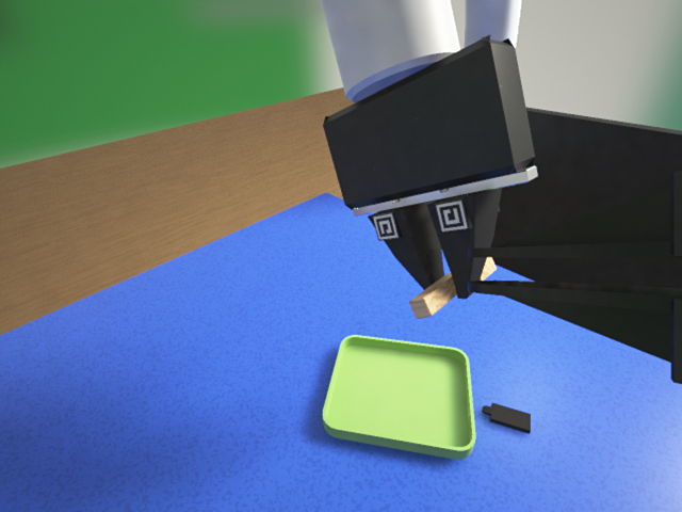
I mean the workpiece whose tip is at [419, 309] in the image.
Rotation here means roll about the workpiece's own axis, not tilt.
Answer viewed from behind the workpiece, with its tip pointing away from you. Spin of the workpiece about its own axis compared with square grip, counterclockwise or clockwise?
clockwise
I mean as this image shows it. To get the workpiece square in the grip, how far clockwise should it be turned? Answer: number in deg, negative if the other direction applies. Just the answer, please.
12
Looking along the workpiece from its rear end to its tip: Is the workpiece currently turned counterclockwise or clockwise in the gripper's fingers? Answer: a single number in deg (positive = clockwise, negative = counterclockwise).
12
